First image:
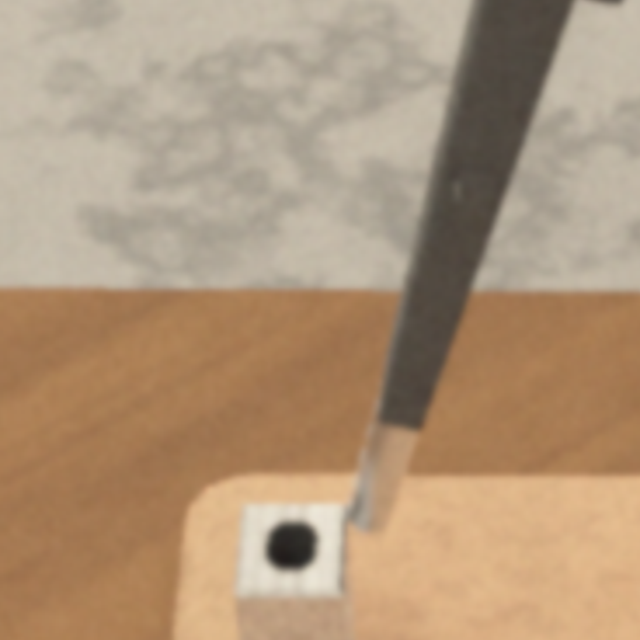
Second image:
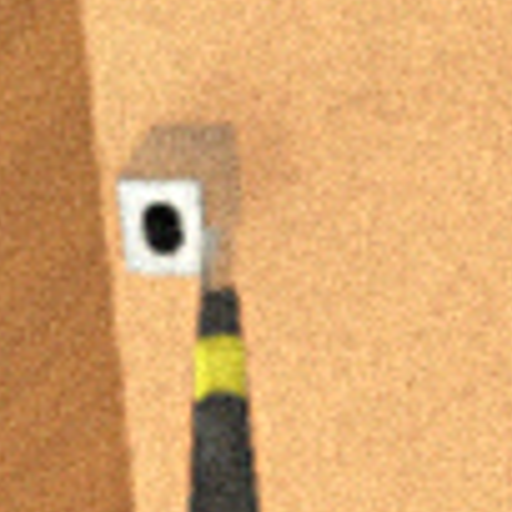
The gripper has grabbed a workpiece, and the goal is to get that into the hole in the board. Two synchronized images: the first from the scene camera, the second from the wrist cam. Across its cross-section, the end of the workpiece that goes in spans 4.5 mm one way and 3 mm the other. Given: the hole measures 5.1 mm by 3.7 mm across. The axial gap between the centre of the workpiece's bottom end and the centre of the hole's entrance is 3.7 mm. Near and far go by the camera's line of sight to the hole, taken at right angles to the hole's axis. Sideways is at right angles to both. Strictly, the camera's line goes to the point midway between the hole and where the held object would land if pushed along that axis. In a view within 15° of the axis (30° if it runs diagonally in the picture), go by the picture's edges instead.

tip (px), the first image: [369, 509]
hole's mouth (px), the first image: [291, 545]
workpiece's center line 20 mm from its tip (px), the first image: [428, 308]
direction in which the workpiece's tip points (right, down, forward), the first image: [-0.22, 0.61, 0.76]
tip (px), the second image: [217, 249]
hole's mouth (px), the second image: [162, 228]
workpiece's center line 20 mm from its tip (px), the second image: [220, 382]
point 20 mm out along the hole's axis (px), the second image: [98, 336]
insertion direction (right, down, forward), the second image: [0.22, -0.36, 0.91]
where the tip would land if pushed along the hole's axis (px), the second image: [227, 231]
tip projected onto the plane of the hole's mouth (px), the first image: [371, 548]
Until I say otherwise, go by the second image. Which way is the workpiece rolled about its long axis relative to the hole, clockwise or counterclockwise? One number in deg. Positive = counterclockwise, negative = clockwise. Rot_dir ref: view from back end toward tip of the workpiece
-4
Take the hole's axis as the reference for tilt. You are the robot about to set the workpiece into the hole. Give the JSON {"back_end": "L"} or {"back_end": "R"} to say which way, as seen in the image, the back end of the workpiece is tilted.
{"back_end": "R"}
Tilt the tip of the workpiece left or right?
Right
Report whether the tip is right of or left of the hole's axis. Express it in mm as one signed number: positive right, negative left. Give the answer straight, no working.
+4.7
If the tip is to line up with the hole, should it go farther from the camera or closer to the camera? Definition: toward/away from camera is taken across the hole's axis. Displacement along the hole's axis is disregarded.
farther
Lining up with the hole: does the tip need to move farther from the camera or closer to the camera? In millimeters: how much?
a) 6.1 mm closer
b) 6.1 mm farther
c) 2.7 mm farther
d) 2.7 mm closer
c
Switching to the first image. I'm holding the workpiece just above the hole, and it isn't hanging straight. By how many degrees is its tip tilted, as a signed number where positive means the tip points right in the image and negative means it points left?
-12°
